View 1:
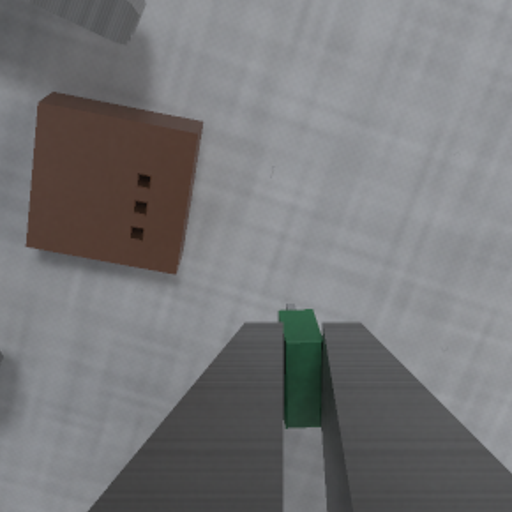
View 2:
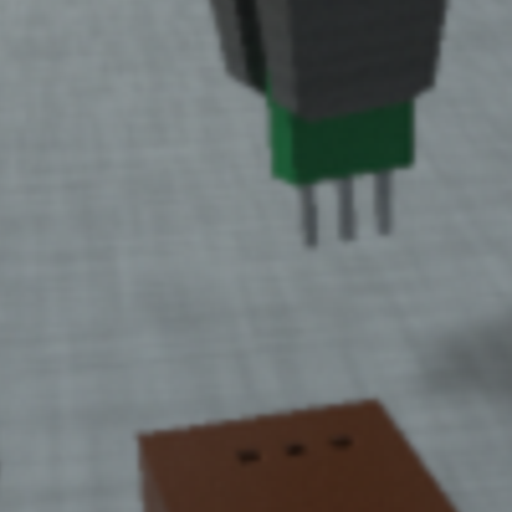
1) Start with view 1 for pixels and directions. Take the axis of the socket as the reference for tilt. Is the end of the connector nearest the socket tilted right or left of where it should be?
left
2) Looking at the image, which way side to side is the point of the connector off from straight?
Left
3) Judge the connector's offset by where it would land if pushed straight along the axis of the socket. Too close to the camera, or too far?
Too far.
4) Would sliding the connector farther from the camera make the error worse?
Yes
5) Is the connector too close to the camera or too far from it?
Too far
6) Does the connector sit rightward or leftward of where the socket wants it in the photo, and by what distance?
Rightward, 32.1 mm
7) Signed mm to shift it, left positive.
32.1 mm
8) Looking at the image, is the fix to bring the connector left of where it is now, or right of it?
The fix is to bring it left.
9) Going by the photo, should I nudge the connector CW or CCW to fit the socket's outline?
Nudge it 11.1° CW.
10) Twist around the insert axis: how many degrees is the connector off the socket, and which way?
11.1°, counterclockwise
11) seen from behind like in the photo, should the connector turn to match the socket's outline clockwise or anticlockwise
clockwise
